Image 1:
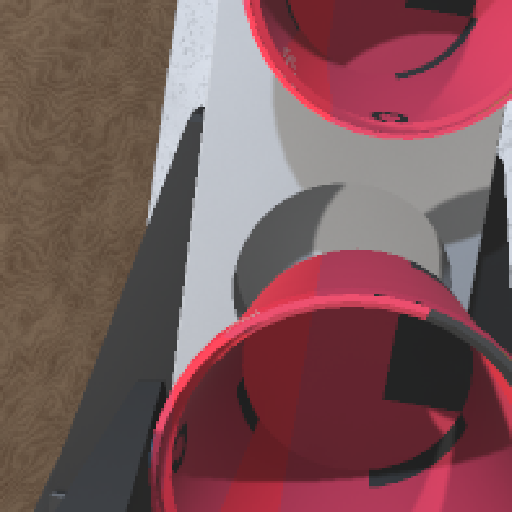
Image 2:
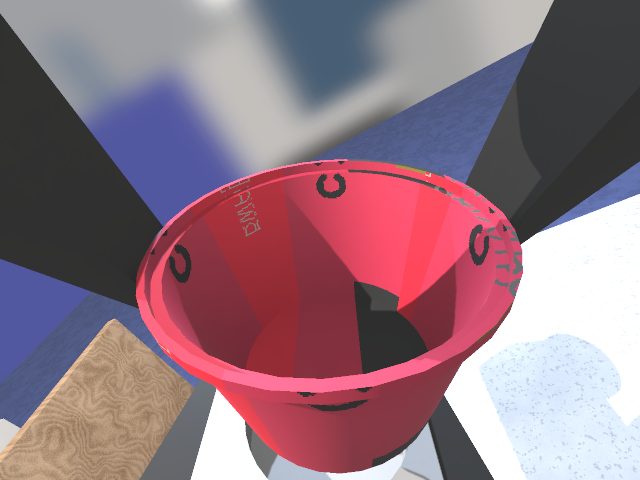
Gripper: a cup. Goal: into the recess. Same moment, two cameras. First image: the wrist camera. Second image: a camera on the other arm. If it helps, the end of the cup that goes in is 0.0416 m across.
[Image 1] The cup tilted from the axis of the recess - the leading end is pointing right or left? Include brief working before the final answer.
Leading end at (357, 363)
30 mm back along its center line: (354, 464)
If it were straight, that would be at (376, 461)
The difference has a component of 22.1 px left
At about 7.29 px/mm, that's 22.1 / 7.29 = 3.0 mm
Its back end leans asin(3.0 / 30) = 6° that way, so its leading end points right
=> right
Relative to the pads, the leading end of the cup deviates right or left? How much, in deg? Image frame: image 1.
0°
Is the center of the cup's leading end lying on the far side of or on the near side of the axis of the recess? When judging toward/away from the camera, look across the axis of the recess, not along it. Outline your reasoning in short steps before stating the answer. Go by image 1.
Image 1: leading end at (357, 363), recess at (343, 289)
Image 2: leading end at (336, 361), recess at (327, 405)
Let g be the gap along the axis, d the offset away from image 1's camera, and s the offset to the right in image 1
s ≈ 0.0 mm
In image 1 it looks 12.9 mm out along the axis: 0.36 g + 0.93 d = 12.9
In image 2 it looks 8.5 mm out along the axis: 0.49 g - 0.81 d + 0.32 s = 8.5
Solving: g = 24.6 mm, d = 4.4 mm
=> far side
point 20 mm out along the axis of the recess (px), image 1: (351, 330)
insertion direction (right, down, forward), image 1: [-0.08, -0.19, 0.98]
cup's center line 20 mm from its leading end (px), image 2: (330, 296)
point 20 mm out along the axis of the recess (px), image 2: (329, 358)
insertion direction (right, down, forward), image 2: [-0.01, 0.83, 0.55]
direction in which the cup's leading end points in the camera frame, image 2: [0.09, 0.82, 0.57]
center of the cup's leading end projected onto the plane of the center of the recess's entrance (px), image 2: (333, 420)
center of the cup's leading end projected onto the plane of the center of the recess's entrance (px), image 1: (347, 309)
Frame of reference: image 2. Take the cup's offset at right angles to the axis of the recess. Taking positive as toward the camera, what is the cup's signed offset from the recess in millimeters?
+3.9 mm
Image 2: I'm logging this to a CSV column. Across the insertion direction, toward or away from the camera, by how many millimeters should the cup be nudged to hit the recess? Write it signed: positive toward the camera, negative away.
-3.9
